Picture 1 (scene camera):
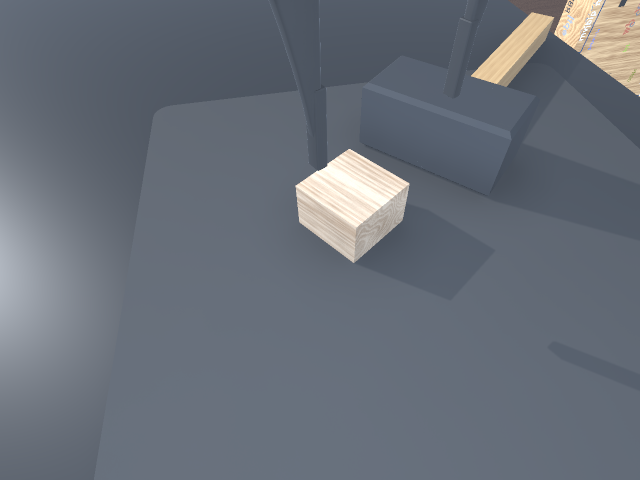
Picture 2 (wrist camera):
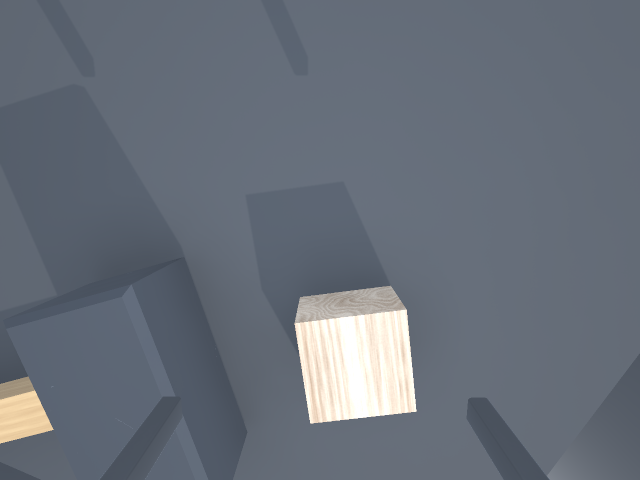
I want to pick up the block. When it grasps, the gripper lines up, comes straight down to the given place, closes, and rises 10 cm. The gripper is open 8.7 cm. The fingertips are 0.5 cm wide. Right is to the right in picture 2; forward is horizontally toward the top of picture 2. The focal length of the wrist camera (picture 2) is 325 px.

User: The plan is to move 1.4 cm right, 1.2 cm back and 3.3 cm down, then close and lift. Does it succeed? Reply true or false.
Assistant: false
